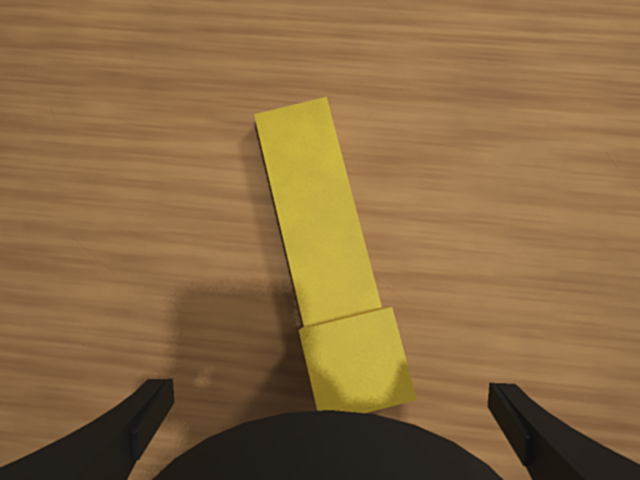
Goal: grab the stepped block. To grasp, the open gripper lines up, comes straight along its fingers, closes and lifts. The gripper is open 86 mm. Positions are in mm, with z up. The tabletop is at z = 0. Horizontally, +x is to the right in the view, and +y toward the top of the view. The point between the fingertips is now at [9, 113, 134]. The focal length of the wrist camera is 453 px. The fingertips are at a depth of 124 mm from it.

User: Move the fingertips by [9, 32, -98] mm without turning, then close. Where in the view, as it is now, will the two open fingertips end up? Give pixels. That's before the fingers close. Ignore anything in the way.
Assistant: [261, 290] and [433, 291]

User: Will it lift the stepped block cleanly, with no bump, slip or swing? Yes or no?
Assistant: No

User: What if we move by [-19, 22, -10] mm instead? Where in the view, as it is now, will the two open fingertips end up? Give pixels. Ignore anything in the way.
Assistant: [128, 310] and [409, 313]

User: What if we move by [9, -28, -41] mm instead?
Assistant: [235, 452] and [479, 456]
